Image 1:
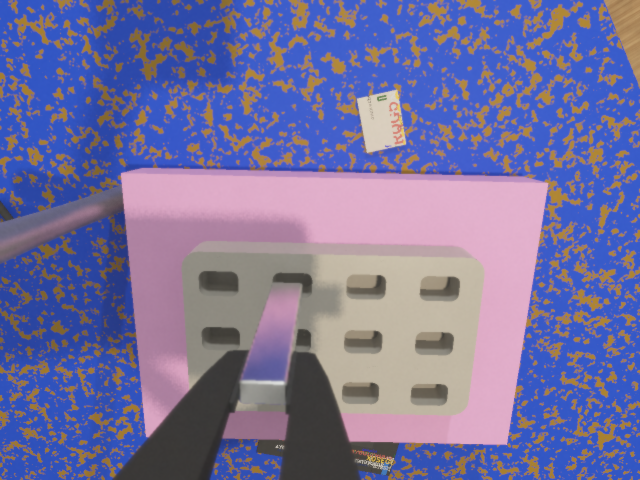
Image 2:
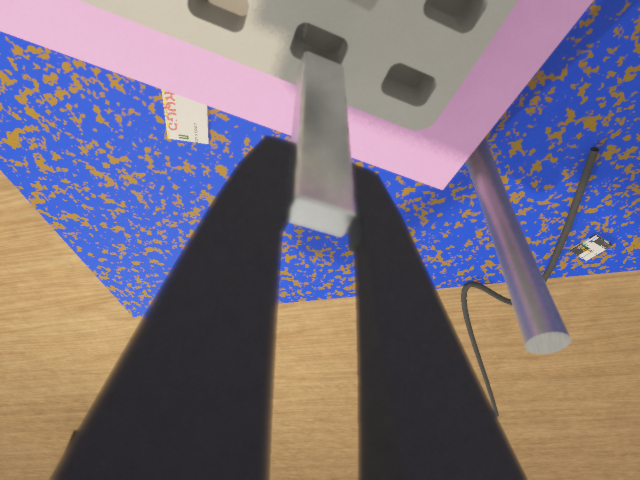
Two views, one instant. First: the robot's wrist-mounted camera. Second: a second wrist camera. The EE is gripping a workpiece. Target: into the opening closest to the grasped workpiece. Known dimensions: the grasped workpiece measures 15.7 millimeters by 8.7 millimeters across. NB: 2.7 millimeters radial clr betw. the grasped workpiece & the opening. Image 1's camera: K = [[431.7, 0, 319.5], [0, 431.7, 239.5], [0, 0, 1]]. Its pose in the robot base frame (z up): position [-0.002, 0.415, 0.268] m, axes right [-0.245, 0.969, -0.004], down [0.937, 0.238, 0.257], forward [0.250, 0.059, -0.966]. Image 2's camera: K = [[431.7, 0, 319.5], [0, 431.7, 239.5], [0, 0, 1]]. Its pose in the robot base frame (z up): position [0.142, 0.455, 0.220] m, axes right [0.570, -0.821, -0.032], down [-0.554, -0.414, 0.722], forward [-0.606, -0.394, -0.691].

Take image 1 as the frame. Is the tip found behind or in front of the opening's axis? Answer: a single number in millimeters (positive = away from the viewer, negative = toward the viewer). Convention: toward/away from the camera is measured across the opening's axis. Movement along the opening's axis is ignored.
-1.6

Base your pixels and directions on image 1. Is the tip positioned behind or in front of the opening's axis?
in front

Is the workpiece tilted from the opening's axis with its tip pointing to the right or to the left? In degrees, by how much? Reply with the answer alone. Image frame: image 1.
right, 1 deg

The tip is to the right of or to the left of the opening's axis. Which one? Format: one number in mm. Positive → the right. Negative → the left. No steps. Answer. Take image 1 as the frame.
-2.2

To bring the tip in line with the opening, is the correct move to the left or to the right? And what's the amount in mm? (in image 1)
right, 2.2 mm

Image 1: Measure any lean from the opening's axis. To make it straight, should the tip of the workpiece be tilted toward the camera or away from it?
The tip should be tilted 2° away from the camera.

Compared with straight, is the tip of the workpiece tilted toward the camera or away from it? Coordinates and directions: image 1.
The tip is tilted 2° toward the camera.
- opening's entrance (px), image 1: (292, 285)
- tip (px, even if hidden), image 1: (287, 290)
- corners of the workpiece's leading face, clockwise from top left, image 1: (272, 283), (301, 283), (301, 297), (272, 296)
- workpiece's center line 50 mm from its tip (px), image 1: (275, 341)
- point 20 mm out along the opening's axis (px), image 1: (289, 300)
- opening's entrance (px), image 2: (319, 48)
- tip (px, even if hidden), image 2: (320, 68)
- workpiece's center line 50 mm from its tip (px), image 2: (320, 142)
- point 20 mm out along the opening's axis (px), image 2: (317, 71)
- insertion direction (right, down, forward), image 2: [0.03, -0.72, 0.69]
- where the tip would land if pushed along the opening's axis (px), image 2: (321, 54)
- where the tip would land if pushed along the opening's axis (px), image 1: (288, 281)

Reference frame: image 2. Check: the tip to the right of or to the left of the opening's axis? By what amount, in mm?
right, 1.2 mm
